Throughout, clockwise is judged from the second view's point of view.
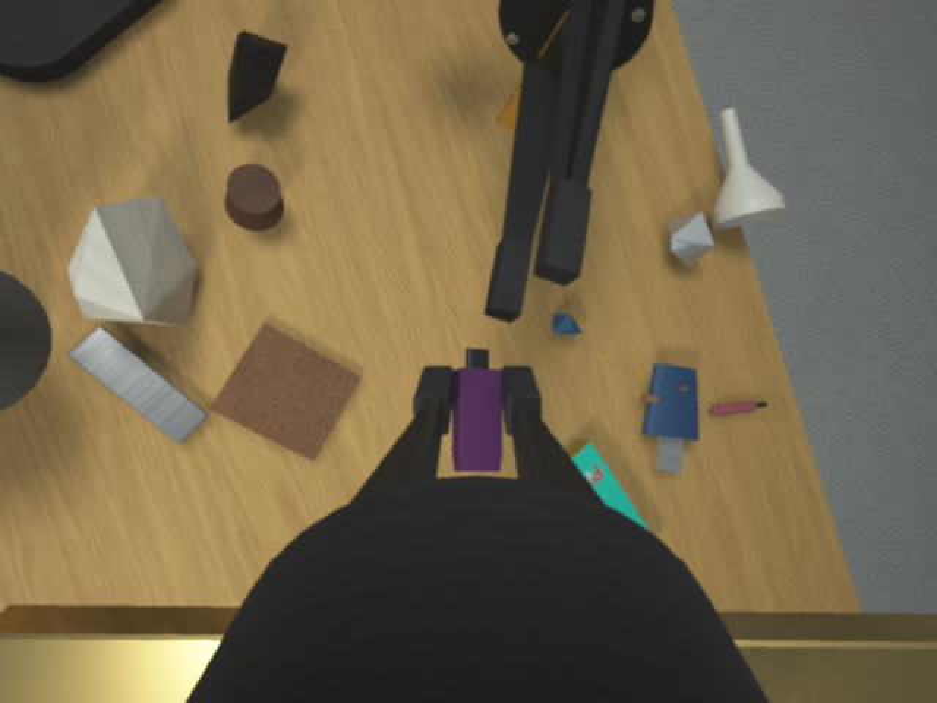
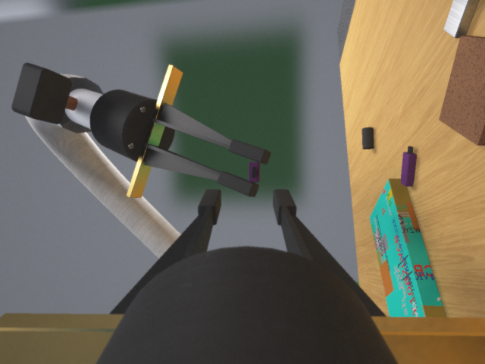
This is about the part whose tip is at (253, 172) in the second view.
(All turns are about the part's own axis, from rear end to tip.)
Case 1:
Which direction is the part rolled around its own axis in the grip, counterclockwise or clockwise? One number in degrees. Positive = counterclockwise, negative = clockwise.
21

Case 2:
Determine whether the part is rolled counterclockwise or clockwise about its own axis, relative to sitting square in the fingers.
Counterclockwise
